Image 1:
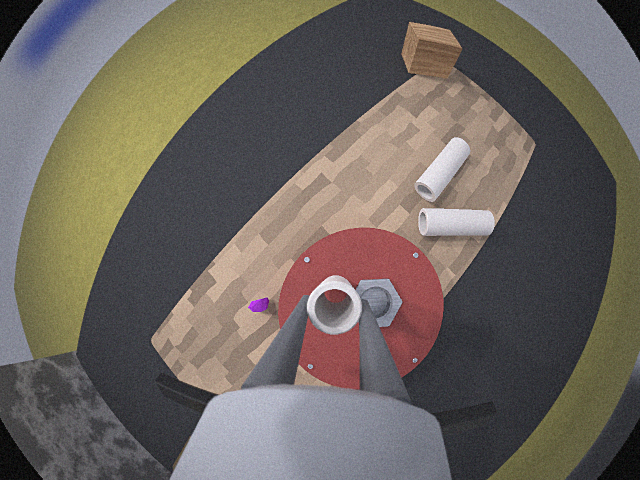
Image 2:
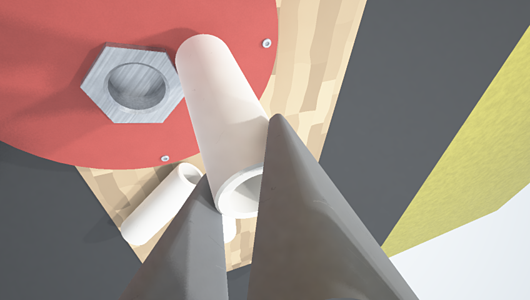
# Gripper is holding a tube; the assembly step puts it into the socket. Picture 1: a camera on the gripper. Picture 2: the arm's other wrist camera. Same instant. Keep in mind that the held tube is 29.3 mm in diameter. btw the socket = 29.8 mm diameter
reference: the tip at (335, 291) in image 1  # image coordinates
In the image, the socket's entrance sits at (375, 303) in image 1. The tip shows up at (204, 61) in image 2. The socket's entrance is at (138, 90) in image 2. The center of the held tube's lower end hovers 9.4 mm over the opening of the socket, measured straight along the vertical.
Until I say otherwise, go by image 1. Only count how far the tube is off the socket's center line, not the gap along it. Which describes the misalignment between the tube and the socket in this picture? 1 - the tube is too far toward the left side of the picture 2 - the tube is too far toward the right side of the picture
1
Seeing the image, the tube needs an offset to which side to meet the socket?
The right
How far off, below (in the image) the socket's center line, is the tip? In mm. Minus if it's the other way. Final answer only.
-13.8
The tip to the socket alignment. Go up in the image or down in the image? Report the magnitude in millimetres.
Down, 13.8 mm
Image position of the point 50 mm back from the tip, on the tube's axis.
(335, 298)
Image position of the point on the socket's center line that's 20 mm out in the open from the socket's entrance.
(379, 307)
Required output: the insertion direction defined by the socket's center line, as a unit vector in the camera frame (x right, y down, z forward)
[0.08, 0.12, 0.99]
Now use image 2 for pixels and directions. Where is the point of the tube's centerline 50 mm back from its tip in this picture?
(228, 120)
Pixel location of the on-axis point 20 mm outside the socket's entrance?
(140, 111)
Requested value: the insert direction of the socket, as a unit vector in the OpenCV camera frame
[-0.35, -0.69, 0.63]
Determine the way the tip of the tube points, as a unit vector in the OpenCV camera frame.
[-0.35, -0.69, 0.63]
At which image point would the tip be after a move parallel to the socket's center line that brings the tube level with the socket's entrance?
(200, 53)
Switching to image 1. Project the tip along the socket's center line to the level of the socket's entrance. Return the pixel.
(335, 290)
